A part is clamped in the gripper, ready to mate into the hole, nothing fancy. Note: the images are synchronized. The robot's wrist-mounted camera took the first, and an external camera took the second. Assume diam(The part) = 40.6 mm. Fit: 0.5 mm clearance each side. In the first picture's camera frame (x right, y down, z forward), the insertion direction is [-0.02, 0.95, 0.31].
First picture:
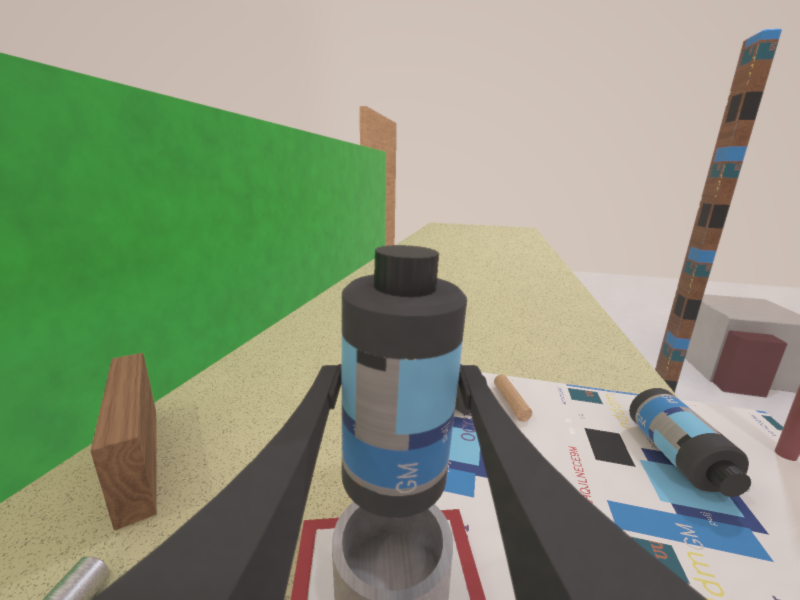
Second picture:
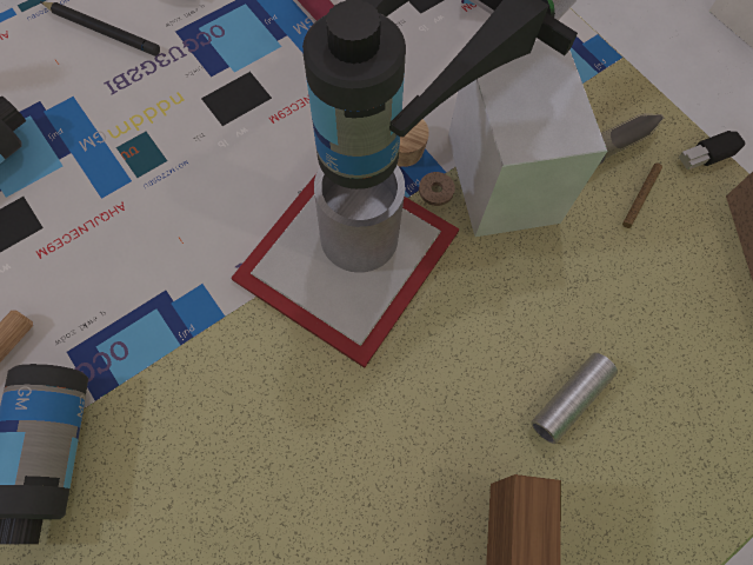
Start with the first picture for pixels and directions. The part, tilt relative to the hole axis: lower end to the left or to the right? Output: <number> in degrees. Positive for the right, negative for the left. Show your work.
Lower end at (393, 475)
50 mm back along its center line: (400, 361)
If it were straight, that would be at (396, 361)
The difference has a component of 4.3 px to the right
At about 2.87 px/mm, that's 4.3 / 2.87 = 1.5 mm
Its back end leans asin(1.5 / 50) = 2° that way, so its lower end points to the left
Answer: -2
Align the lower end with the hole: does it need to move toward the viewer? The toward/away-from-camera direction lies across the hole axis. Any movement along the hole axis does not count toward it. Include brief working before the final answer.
The first picture: lower end at (393, 475), hole at (392, 536)
The second picture: lower end at (358, 156), hole at (359, 186)
Let g be the gap along the axis, d the offset away from the first picture's camera, and s the offset to the right in the first picture
s ≈ 0.0 mm
In the first picture it looks 20.0 mm out along the axis: 0.62 g + 0.78 d = 20.0
In the second picture it looks 14.7 mm out along the axis: 0.5 g - 0.66 d + 0.55 s = 14.7
Solving: g = 30.9 mm, d = 1.1 mm
Answer: Yes
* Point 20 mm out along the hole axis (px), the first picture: (393, 499)
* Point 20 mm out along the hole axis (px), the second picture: (359, 166)
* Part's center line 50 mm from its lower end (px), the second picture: (355, 89)
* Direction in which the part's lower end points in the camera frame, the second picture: [-0.01, 0.39, 0.92]
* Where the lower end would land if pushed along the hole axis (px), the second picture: (358, 187)
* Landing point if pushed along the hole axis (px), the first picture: (392, 534)
